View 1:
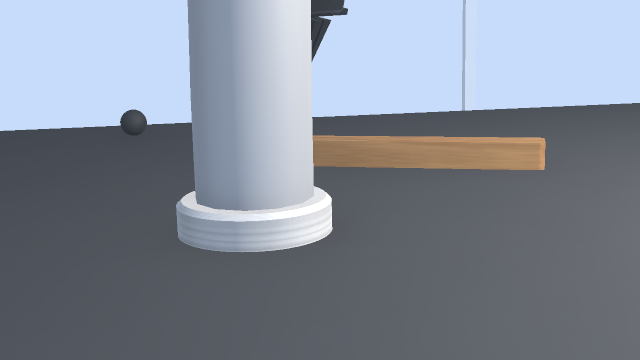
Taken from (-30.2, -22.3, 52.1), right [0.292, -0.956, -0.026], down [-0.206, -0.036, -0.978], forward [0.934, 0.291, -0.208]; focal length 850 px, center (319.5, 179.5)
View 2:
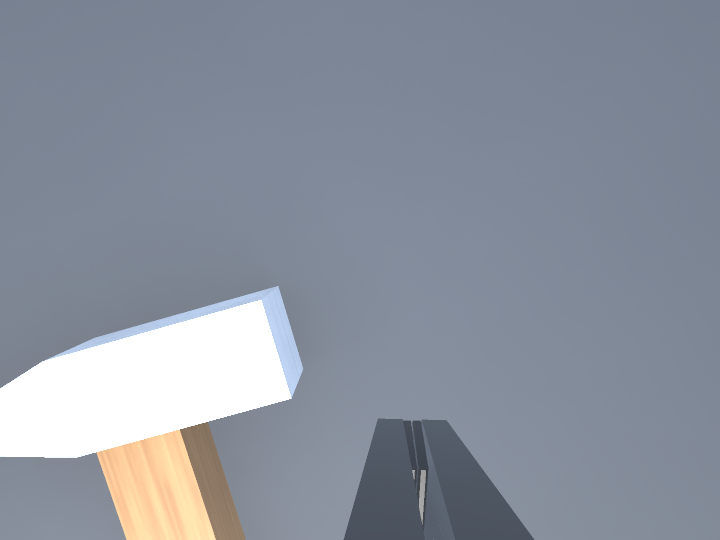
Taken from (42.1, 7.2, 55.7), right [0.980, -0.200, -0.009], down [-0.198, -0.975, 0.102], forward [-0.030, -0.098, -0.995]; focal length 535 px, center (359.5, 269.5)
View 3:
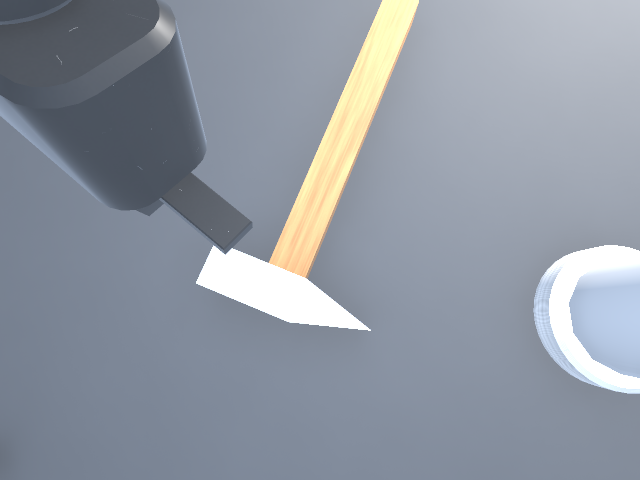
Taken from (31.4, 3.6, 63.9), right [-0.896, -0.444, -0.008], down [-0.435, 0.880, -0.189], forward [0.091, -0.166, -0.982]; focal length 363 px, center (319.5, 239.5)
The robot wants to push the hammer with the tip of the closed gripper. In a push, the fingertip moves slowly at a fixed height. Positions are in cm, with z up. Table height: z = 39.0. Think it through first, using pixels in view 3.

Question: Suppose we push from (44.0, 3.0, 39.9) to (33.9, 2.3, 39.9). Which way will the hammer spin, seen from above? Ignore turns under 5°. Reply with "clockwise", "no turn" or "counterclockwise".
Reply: Center of mass: (283, 269)
Path: (161, 219) to (298, 275)
The line of the push goes through the center of mass.
That leaves almost no lever to turn it.
Answer: no turn
